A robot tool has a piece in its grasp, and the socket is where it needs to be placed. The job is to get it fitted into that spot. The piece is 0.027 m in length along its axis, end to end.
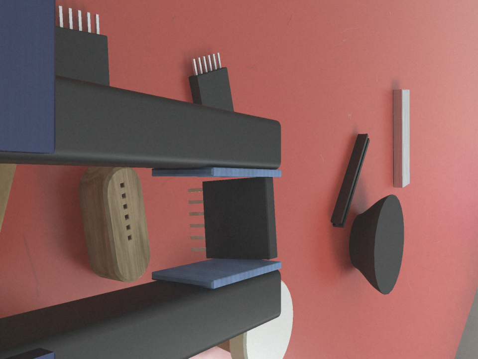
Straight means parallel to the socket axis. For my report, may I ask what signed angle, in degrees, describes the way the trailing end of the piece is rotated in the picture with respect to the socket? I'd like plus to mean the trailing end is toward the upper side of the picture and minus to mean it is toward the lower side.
+6°
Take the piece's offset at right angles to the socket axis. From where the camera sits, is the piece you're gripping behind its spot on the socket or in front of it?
Behind
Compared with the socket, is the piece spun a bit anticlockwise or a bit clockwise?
clockwise
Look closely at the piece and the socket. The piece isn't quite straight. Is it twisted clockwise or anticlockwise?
clockwise
